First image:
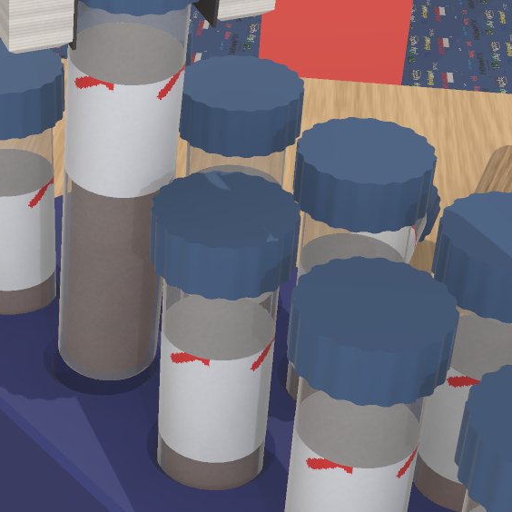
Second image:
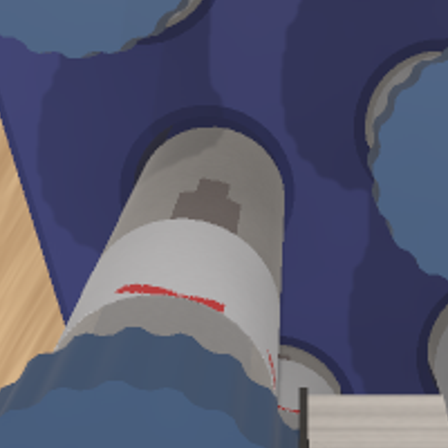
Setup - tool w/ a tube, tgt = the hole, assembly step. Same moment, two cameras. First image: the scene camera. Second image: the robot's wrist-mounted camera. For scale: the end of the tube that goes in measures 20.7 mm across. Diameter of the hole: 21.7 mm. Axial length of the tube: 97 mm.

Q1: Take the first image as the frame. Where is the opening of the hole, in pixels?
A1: [102, 357]

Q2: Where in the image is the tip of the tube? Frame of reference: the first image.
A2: [107, 348]

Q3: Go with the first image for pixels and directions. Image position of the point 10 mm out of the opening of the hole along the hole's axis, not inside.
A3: [103, 318]

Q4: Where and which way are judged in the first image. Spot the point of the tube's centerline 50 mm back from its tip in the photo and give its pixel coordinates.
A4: [120, 155]

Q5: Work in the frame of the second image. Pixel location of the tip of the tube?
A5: [211, 196]

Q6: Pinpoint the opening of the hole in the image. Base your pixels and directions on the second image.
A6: [207, 192]

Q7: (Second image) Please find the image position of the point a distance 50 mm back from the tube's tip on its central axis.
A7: [180, 318]

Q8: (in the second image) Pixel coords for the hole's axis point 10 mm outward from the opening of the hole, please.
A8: [201, 201]

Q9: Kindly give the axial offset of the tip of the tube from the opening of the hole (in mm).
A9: 2.3 mm

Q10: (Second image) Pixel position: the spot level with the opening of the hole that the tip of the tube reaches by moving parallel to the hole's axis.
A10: [212, 194]

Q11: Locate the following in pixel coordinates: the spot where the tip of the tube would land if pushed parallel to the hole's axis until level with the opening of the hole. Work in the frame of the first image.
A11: [107, 357]

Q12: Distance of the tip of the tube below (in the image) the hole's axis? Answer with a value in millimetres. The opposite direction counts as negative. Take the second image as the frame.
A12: 0.3

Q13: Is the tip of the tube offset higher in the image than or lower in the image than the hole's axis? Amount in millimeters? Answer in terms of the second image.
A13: lower, 0.3 mm

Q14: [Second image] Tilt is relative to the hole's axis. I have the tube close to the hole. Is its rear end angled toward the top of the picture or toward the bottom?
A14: Bottom

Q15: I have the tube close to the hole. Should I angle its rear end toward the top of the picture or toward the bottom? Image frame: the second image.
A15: Top

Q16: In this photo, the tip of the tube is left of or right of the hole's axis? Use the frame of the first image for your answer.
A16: right

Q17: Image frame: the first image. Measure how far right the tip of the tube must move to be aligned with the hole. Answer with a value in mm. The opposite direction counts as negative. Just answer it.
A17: -0.9
